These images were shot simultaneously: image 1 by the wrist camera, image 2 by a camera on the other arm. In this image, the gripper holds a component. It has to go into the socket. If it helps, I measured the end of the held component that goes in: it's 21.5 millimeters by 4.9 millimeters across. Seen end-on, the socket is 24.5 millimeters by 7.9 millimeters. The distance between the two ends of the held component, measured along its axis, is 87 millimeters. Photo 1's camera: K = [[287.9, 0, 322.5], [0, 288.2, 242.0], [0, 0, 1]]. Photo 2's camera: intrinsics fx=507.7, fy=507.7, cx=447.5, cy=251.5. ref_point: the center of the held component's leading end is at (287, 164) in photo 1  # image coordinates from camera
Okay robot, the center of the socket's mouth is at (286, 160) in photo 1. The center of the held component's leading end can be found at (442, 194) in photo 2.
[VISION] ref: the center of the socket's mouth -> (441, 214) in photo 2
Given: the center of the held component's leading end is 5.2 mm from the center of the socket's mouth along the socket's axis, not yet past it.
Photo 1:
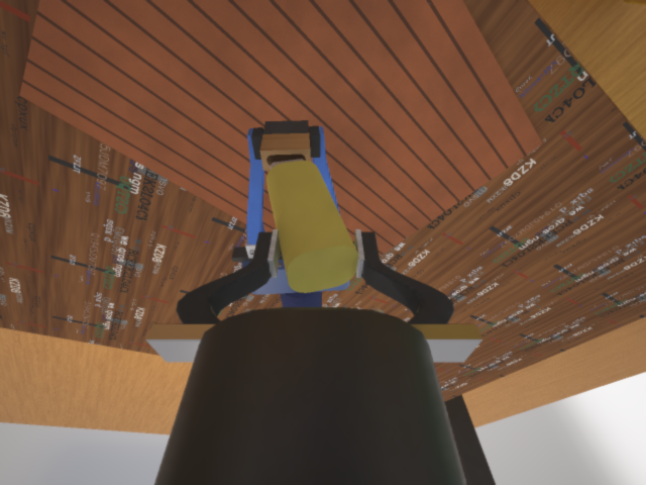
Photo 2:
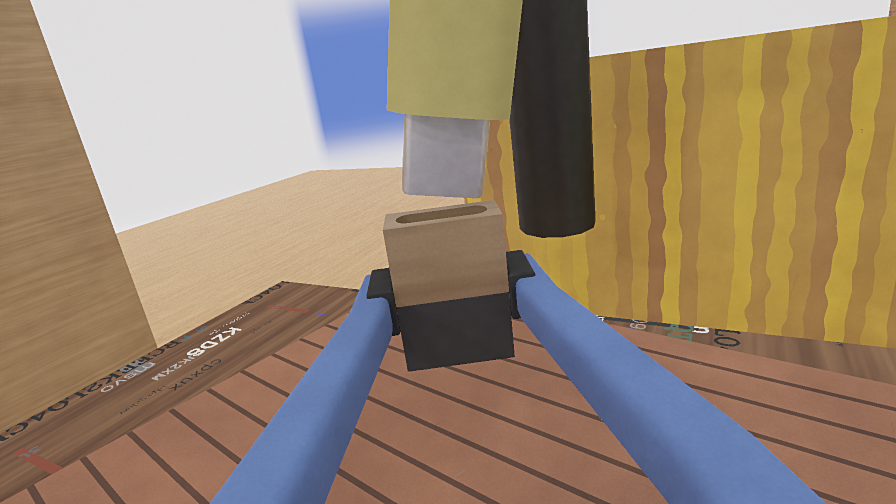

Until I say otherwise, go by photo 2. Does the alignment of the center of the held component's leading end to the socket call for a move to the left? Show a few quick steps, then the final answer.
Tip at (442, 194), socket at (441, 214)
Gap along the axis ≈ 5.2 mm
Pushed straight in, it lands at (444, 213)
Its miss has a component of 3.5 px to the right
Scale that way ≈ 3.75 px/mm
Offset = 3.5 / 3.75 = 0.9 mm
So: Yes
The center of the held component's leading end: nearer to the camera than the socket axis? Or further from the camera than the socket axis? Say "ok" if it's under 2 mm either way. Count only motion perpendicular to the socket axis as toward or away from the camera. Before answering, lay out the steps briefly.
Photo 2: tip at (442, 194), socket at (441, 214)
Photo 1: tip at (287, 164), socket at (286, 160)
Let g be the gap along the axis, d the offset away from photo 2's camera, and s the offset to the right in photo 2
s ≈ 0.9 mm
In photo 2 it looks 5.1 mm out along the axis: 0.96 g + 0.29 d = 5.1
In photo 1 it looks 2.1 mm out along the axis: 0.5 g - 0.86 d - 0.1 s = 2.1
Solving: g = 5.2 mm, d = 0.5 mm
So: ok
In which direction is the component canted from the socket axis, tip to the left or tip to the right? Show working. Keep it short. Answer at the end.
Tip at (442, 194)
30 mm back along its center line: (450, 74)
If it were straight, that would be at (426, 74)
The difference has a component of 23.5 px to the right
At about 4.12 px/mm, that's 23.5 / 4.12 = 5.7 mm
Its rear end leans asin(5.7 / 30) = 11° that way, so its tip points to the left
So: Left
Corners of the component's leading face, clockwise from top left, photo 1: (270, 162), (303, 158), (303, 165), (271, 169)
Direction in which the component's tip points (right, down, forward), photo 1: [-0.25, -0.69, 0.68]
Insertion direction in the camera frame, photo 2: [0.12, 0.93, 0.36]
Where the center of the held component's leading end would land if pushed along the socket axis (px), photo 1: (287, 159)
